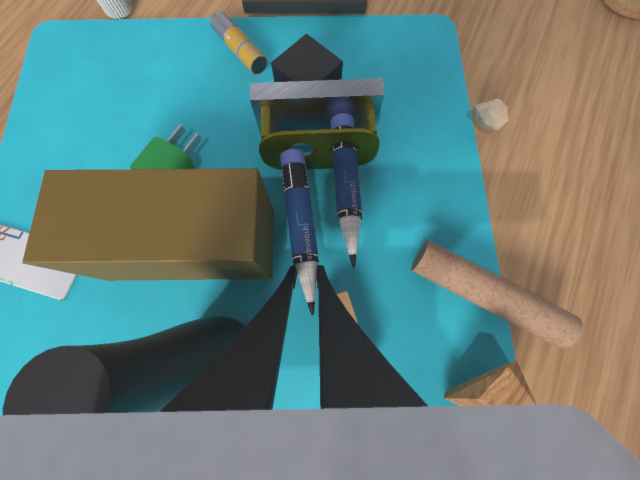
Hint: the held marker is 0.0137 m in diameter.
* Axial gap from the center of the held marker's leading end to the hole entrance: 3 mm

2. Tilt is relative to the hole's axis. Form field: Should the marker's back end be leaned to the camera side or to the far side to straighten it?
The back end should be leaned 2.0° to the camera side.

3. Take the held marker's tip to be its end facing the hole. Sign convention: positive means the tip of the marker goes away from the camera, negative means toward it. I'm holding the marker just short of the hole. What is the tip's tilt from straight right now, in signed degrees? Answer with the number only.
-2.0
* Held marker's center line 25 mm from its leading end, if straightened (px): (293, 194)
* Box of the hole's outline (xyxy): [288, 144, 313, 158]

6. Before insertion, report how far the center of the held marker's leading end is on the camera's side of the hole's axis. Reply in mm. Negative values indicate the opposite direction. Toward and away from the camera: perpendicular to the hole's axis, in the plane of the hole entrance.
3

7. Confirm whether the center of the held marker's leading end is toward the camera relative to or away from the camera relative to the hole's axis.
Toward
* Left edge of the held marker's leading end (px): (281, 154)
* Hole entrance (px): (301, 151)
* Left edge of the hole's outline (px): (288, 152)

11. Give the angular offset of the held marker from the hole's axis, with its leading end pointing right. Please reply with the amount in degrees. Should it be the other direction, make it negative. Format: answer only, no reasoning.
-5.0

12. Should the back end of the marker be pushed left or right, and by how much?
Left, 5.0°
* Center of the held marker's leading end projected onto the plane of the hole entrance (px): (292, 149)
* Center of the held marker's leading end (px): (292, 153)
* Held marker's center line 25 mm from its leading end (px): (297, 195)
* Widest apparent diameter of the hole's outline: 25 px
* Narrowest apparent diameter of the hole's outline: 13 px
